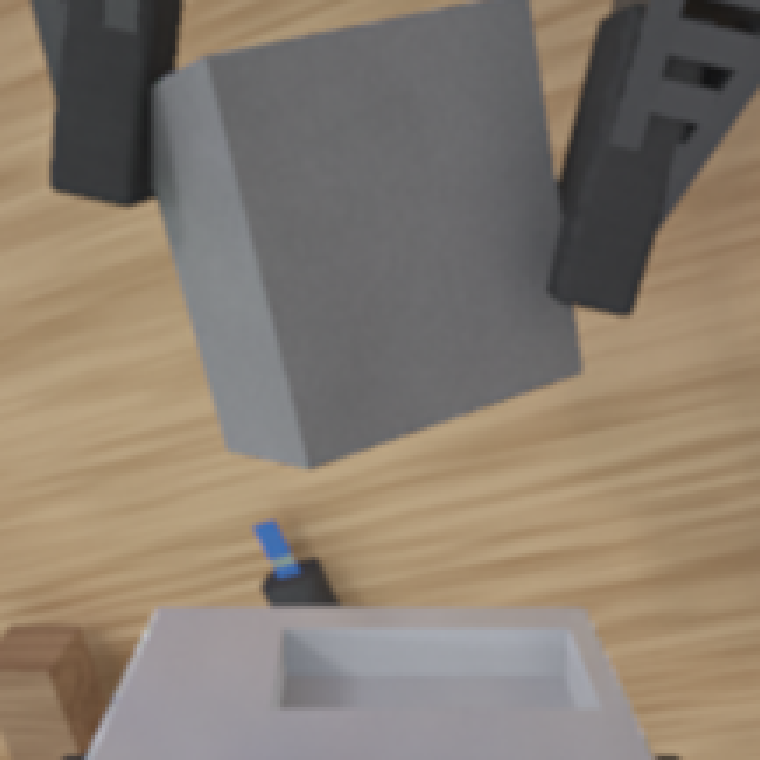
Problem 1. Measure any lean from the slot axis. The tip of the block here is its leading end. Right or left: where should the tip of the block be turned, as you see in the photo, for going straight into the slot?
left
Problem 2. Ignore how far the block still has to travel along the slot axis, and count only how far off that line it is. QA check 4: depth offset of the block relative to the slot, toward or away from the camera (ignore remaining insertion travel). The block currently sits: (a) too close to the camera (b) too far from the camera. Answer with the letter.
b
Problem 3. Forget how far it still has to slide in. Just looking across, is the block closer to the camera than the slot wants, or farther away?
farther away
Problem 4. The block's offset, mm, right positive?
-4 mm
